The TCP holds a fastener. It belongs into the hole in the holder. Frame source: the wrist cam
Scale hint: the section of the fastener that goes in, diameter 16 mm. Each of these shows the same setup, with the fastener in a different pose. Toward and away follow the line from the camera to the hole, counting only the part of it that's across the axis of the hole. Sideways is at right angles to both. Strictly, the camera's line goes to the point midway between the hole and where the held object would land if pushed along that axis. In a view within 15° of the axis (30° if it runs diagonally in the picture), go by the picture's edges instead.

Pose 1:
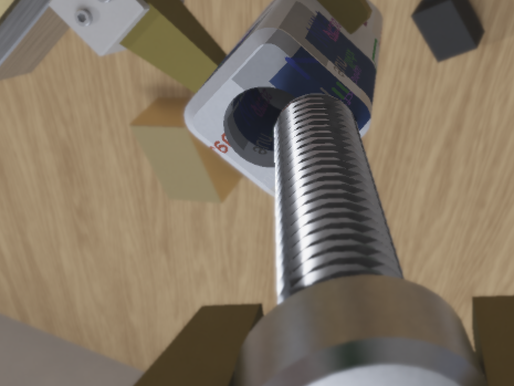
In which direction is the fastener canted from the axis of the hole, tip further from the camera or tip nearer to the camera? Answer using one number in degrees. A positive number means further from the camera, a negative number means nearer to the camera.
+5
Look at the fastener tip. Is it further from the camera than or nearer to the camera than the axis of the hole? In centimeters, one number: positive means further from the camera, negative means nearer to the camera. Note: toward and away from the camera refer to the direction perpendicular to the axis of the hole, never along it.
-0.4
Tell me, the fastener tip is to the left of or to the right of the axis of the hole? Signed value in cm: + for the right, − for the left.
+0.9
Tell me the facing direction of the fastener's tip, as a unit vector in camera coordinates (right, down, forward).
[-0.21, -0.42, 0.88]
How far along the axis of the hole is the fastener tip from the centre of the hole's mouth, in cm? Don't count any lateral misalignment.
0.2 cm

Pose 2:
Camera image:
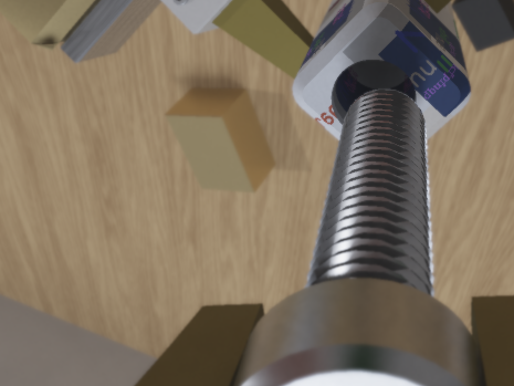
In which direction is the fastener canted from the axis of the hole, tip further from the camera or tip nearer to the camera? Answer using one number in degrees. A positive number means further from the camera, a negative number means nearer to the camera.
0
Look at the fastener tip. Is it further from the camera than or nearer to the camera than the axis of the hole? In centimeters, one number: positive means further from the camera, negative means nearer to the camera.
+0.2
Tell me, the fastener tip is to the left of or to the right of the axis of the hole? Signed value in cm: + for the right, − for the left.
+0.3
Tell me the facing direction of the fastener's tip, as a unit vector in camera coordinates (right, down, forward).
[-0.02, -0.44, 0.90]
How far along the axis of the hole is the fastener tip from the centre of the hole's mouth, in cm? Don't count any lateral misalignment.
0.8 cm

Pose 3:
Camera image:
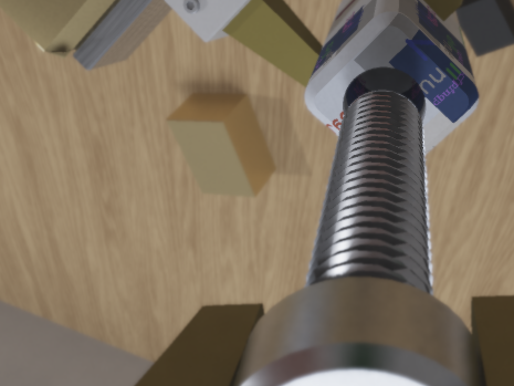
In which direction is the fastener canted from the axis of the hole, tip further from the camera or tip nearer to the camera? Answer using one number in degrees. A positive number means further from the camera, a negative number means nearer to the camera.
0
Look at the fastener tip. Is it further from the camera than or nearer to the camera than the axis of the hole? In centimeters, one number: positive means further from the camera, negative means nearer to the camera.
0.0
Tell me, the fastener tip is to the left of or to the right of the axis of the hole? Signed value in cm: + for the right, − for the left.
0.0
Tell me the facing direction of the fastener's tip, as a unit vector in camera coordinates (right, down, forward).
[-0.03, -0.43, 0.90]
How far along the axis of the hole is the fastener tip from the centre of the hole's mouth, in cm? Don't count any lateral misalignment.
1.0 cm

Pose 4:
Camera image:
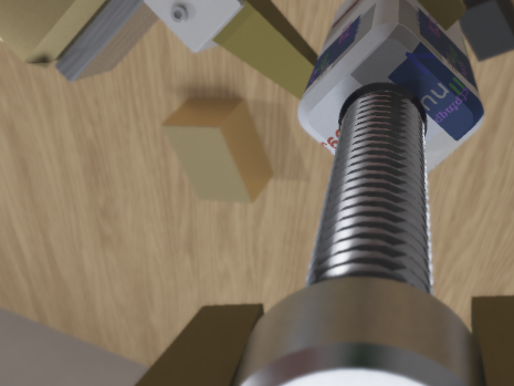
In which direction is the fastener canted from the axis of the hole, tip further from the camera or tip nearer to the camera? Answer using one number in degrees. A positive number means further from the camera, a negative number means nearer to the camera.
0
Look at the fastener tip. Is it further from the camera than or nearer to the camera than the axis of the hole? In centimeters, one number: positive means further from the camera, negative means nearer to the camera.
0.0
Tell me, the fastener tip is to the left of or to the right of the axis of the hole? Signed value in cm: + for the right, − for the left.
0.0
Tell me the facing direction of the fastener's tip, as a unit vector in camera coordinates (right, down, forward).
[-0.03, -0.43, 0.90]
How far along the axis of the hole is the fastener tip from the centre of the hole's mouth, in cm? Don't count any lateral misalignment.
0.1 cm

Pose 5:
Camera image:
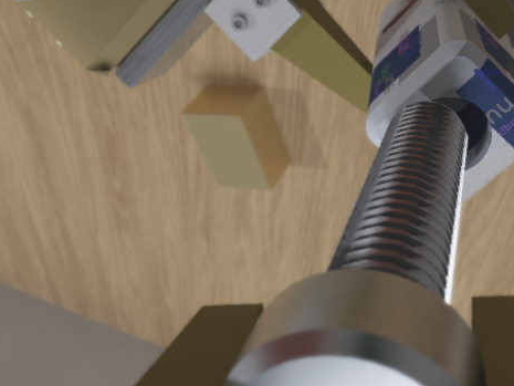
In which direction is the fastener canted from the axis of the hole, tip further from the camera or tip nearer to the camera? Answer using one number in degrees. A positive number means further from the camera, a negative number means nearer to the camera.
+5
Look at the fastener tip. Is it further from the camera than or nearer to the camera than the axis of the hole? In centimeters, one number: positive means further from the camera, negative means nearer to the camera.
-0.2
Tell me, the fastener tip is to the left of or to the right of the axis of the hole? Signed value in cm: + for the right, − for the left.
-0.4
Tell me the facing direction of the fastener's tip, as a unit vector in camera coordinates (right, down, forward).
[0.10, -0.39, 0.91]
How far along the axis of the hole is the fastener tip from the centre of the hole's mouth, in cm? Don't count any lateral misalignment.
0.4 cm

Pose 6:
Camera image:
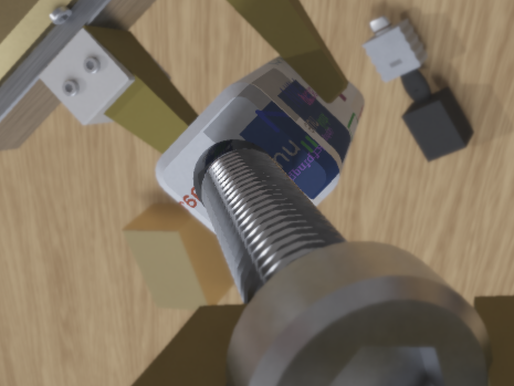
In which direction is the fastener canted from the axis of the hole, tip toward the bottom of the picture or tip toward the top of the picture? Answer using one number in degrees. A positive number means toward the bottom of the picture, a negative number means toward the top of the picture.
+1
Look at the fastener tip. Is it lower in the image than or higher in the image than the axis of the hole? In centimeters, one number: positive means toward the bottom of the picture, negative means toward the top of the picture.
0.0
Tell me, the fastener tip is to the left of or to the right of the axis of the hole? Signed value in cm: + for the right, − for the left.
+0.2
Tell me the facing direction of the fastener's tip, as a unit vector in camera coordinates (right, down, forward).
[-0.41, -0.22, 0.88]
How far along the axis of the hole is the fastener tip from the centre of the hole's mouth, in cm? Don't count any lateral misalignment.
0.4 cm

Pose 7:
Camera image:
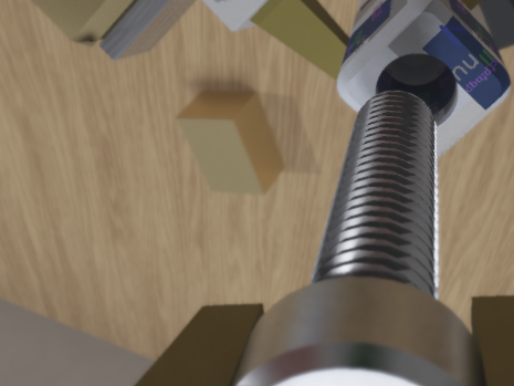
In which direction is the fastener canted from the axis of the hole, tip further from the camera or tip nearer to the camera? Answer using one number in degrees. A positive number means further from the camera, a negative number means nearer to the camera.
0
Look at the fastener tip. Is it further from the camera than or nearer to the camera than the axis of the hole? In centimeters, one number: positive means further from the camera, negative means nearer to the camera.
+0.3
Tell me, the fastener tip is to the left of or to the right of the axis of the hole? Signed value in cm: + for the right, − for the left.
-0.4
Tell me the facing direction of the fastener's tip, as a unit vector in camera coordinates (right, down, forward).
[0.01, -0.43, 0.90]
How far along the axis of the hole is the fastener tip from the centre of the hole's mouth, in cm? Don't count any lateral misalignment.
1.2 cm

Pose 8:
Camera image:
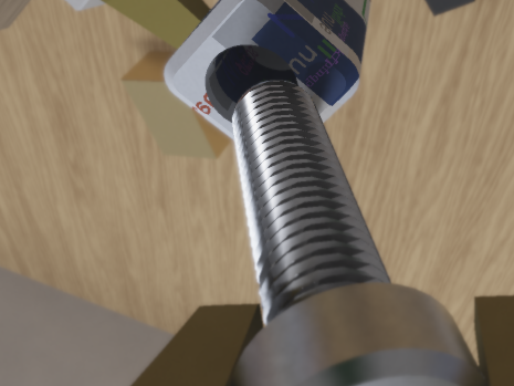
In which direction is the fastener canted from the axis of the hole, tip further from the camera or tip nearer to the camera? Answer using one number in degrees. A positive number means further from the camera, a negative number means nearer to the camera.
+8
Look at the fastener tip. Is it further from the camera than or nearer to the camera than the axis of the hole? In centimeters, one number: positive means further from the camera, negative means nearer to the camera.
+0.2
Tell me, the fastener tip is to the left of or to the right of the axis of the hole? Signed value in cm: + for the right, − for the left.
+0.6
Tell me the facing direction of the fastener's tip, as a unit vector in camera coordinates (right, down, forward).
[-0.31, -0.47, 0.83]
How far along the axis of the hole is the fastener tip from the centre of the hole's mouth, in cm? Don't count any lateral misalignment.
0.3 cm
